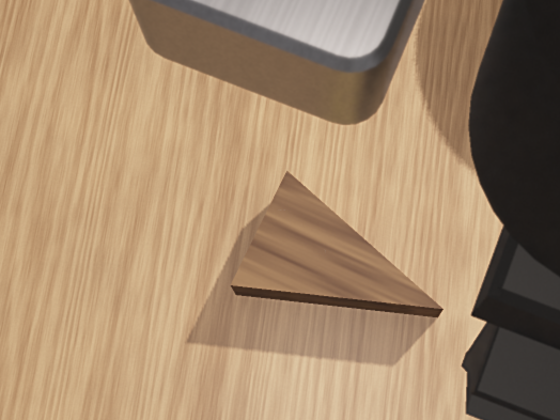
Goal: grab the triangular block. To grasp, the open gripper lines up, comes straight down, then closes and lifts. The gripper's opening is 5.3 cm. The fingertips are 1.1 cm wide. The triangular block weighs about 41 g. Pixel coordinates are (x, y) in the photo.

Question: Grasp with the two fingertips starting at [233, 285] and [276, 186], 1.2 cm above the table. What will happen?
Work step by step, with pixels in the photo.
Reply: Way in: a finger hits the triangular block at [231, 283].
Answer: A finger hits the triangular block on the way in.
